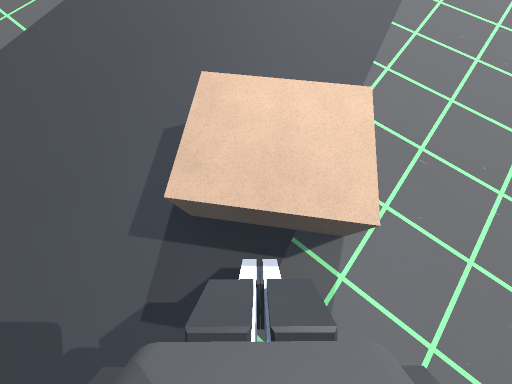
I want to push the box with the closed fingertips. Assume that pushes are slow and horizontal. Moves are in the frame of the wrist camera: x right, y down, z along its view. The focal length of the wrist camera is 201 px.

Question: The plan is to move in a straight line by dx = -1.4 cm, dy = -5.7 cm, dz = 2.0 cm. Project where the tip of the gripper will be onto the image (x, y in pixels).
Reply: (238, 180)

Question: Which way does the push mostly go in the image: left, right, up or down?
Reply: up

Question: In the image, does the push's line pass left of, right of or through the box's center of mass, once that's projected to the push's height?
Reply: Left of it

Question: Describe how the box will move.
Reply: It slides, and turns clockwise by about 20° (seen from above).
